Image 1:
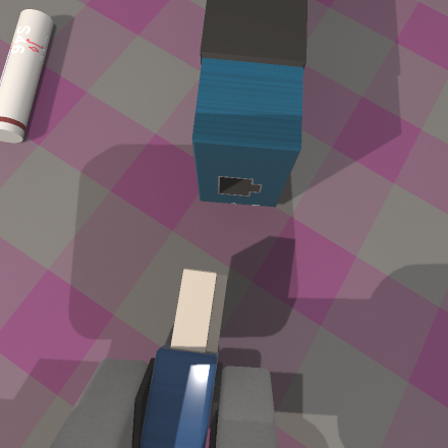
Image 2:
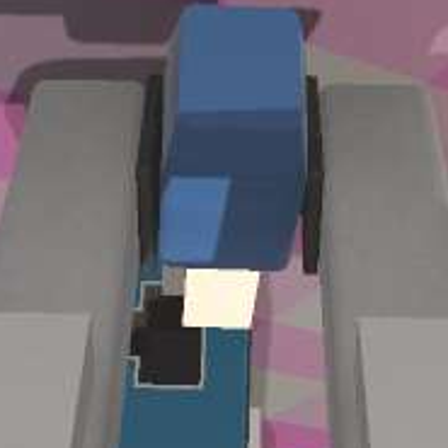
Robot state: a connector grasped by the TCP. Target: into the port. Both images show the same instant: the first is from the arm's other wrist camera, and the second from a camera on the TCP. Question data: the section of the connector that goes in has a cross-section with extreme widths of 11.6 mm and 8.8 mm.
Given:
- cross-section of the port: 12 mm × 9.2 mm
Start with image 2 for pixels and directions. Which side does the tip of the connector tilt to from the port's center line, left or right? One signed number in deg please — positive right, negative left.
-4
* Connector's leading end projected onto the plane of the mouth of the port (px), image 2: (219, 342)
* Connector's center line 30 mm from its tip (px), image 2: (235, 110)
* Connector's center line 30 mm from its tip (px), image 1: (176, 434)
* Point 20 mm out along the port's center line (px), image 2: (163, 265)
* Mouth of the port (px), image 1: (234, 186)
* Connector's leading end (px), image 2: (217, 275)
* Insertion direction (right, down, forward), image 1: [0.06, -0.92, 0.38]
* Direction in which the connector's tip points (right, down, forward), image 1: [0.12, -0.94, 0.33]
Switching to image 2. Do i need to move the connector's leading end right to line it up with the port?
No
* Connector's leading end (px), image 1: (201, 272)
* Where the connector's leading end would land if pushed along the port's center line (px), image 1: (211, 183)
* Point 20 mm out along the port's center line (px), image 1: (227, 275)
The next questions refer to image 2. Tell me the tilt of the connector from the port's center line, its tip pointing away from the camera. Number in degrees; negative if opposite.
-3
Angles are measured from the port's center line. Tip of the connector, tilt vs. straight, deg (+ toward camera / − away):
3°
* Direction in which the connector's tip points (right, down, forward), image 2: [-0.07, 0.54, 0.84]
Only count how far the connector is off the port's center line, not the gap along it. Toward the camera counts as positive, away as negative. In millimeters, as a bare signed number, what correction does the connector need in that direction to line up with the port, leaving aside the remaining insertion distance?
-1
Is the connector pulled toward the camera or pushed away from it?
pulled
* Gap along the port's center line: 20 mm
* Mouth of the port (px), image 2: (171, 334)
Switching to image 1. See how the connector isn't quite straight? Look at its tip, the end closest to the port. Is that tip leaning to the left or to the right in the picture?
Right
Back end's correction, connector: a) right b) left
a
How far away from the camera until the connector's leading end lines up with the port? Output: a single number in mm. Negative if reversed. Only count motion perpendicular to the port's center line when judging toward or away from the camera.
1
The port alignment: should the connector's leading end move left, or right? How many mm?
Right, 5 mm
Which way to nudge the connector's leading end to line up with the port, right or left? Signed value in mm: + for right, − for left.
5
